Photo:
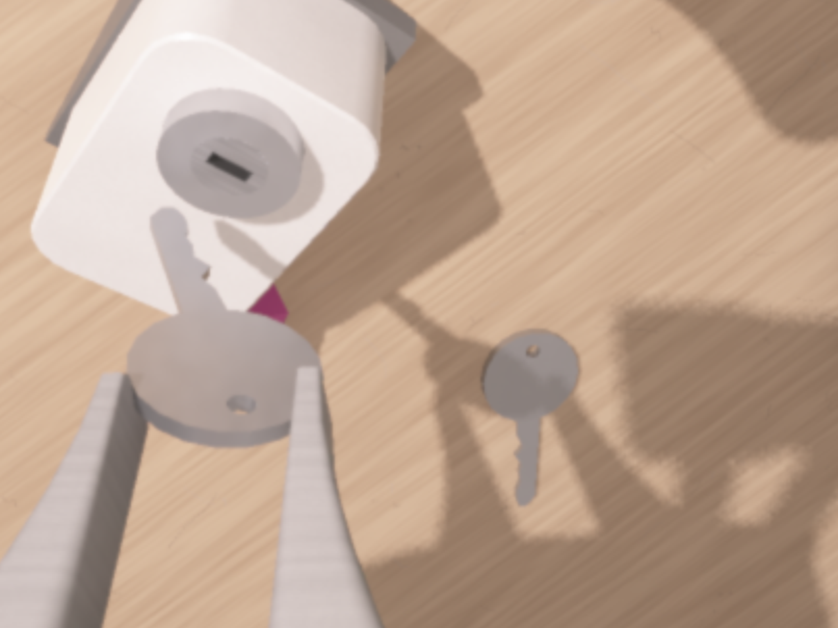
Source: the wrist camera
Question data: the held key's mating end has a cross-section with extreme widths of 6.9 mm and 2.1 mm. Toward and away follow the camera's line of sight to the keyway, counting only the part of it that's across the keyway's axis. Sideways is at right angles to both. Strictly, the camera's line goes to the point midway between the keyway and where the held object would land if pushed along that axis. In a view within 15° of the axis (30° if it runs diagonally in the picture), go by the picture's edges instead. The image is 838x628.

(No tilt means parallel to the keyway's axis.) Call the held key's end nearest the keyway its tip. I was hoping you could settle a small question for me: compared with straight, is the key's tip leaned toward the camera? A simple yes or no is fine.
No
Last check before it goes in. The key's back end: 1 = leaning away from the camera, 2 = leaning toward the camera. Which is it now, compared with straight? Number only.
2
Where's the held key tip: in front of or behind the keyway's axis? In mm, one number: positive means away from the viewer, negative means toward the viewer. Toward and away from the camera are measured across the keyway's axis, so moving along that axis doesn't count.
9
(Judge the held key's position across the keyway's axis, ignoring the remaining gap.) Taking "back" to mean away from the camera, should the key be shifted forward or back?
forward
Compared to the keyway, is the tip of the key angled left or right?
Left.
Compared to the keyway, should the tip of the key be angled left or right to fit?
Right.
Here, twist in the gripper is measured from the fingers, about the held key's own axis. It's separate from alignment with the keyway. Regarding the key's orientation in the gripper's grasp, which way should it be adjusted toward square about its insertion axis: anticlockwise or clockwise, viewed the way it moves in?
Anticlockwise
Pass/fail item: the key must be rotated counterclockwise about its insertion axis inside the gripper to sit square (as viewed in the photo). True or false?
True
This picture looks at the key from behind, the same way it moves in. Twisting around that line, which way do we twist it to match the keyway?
Clockwise.
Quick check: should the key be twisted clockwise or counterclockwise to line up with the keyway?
clockwise
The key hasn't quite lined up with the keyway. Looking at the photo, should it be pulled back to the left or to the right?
It should be pulled back to the right.
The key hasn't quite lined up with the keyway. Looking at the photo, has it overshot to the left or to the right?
It has overshot to the left.
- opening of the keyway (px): (229, 167)
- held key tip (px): (167, 211)
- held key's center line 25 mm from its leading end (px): (199, 298)
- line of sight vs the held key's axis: 34°
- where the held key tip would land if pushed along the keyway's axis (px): (172, 192)
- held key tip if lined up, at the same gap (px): (225, 186)
